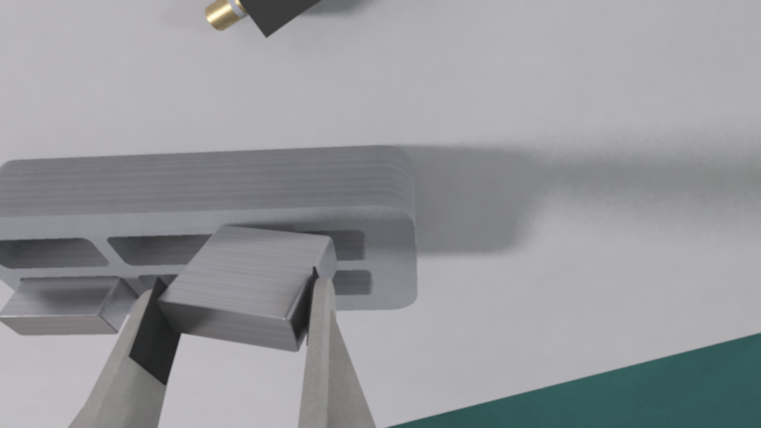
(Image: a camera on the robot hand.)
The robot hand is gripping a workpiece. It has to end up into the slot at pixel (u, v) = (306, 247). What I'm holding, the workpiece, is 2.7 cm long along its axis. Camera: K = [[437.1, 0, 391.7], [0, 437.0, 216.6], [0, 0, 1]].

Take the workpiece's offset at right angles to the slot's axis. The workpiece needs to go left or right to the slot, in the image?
Right
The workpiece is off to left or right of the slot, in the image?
Left
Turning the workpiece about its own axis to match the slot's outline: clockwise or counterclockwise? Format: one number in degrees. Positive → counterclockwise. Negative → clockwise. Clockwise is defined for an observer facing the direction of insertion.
-1
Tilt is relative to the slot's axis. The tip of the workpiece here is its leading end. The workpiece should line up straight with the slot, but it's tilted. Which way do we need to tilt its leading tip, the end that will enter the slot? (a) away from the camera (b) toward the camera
b
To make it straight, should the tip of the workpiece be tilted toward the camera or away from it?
The tip should be tilted 4° toward the camera.
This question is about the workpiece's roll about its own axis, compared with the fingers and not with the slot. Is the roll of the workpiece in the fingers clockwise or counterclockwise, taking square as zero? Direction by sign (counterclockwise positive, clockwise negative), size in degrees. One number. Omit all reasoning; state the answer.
0
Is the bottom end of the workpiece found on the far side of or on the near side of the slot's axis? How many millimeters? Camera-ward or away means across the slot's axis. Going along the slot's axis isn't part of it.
2.9 mm to the near side
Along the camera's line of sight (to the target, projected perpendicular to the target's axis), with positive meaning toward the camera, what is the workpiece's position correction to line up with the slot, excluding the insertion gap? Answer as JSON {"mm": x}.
{"mm": -2.9}
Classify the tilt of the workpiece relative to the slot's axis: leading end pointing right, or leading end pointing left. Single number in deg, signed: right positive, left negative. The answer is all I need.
+14
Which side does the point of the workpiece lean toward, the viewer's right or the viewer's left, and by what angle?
The viewer's right, 14°
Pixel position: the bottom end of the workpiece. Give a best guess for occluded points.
(278,246)
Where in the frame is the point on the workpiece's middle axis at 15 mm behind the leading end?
(252,286)
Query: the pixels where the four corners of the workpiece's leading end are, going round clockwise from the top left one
(218,224), (332,235), (339,269), (230,256)
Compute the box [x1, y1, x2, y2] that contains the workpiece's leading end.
[218, 224, 339, 269]
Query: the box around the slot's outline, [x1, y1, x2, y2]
[239, 229, 369, 263]
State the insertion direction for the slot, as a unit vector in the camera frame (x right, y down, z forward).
[0.02, -0.73, 0.69]
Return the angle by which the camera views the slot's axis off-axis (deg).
52
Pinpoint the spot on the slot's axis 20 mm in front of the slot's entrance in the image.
(294,307)
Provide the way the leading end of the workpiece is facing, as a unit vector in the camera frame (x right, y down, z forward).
[0.23, -0.60, 0.77]
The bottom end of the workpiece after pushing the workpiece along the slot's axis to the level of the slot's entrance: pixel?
(281,235)
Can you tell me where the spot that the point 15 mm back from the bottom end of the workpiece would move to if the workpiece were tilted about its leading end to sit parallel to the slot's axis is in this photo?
(266,293)
